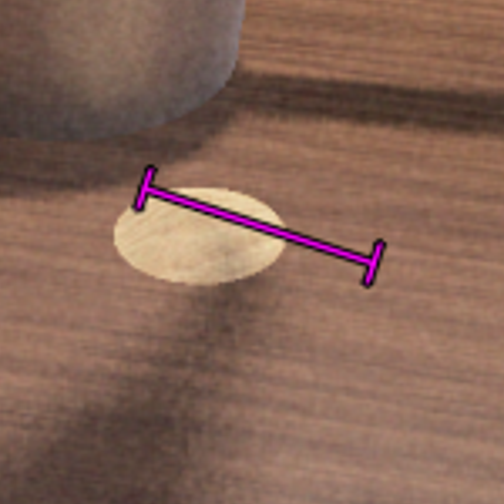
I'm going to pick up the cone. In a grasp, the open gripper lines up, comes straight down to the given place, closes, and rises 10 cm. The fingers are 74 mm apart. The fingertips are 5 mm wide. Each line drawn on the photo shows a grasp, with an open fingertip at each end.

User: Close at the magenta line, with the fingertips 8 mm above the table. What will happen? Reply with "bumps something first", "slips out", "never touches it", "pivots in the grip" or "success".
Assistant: slips out
